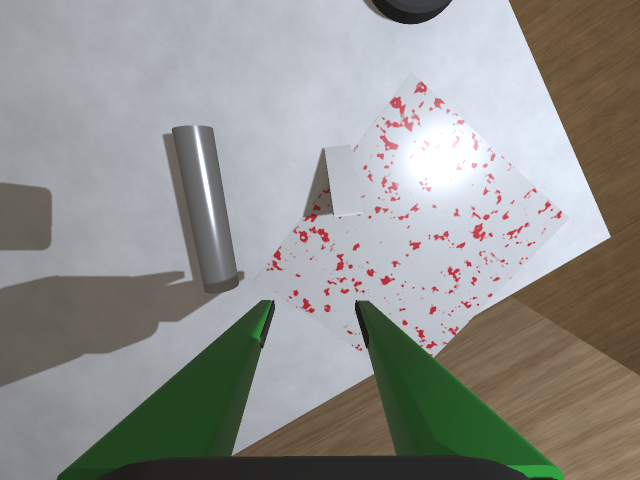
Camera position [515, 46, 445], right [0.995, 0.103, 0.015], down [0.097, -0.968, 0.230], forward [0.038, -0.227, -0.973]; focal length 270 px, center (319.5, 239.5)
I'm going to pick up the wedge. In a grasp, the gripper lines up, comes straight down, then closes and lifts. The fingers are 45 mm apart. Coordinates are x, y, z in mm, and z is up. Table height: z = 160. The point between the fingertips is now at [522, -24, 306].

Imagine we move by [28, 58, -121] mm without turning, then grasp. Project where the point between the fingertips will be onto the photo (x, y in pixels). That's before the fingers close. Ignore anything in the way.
[350, 193]

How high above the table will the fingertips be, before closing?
25 mm

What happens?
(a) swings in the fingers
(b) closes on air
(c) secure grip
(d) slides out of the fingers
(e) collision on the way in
c

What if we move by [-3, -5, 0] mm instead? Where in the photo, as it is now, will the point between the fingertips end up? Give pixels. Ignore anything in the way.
[308, 313]

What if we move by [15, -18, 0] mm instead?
[337, 335]

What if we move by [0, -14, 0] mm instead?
[312, 326]

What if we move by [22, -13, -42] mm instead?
[343, 297]

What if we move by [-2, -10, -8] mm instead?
[310, 314]

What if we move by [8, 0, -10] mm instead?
[328, 298]

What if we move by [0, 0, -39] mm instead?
[315, 279]
